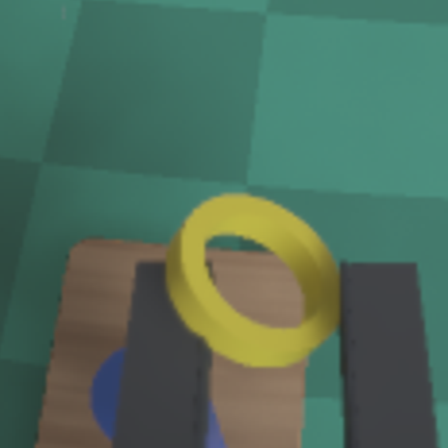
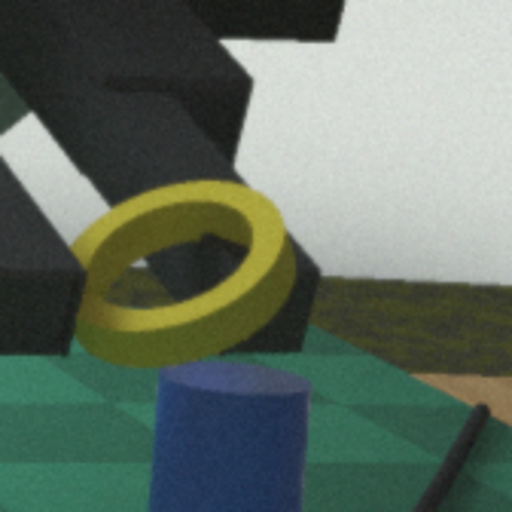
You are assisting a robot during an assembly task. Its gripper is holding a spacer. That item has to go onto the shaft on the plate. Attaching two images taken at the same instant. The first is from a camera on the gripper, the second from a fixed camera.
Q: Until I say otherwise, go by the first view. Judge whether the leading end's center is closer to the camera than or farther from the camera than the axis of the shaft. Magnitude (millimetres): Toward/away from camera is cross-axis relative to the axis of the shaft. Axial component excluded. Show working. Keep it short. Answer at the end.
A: The first view: leading end at [246, 288], shaft at [149, 396]
The second view: leading end at [183, 293], shaft at [235, 377]
Let g be the gap along the axis, d the offset away from the first view's camera, and s the offset to the right in the first view
s ≈ 16.6 mm
In the first view it looks 6.6 mm out along the axis: 0.24 g + 0.94 d - 0.24 s = 6.6
In the second view it looks 7.9 mm out along the axis: 0.98 g - 0.13 d - 0.13 s = 7.9
Solving: g = 11.4 mm, d = 8.4 mm
Final answer: farther, 8.4 mm
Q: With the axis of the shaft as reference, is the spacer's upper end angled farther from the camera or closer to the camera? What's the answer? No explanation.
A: farther
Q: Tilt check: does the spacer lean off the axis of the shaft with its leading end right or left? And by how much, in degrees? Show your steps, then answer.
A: Leading end at [246, 288]
10 mm back along its center line: [284, 250]
If it were straight, that would be at [244, 263]
The difference has a component of 43.4 px right
At about 8.07 px/mm, that's 43.4 / 8.07 = 5.4 mm
Its upper end leans asin(5.4 / 10) = 33° that way, so its leading end points left
Final answer: left, 33°
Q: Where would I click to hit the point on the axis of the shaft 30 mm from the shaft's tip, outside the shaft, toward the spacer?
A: [117, 339]
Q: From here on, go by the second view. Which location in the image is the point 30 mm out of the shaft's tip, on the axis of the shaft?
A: [257, 94]
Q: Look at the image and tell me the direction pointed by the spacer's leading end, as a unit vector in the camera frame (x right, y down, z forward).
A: [0.28, 0.86, 0.42]
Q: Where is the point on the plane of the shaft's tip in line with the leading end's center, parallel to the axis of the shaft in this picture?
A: [174, 406]
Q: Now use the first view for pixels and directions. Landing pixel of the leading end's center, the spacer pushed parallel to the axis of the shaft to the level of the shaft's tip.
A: [248, 313]
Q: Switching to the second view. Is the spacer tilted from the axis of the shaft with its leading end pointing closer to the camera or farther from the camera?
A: farther
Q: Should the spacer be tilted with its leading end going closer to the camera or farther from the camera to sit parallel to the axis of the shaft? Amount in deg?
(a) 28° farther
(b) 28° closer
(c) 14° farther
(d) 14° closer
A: b
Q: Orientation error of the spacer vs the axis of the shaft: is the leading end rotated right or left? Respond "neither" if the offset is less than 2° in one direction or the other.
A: right
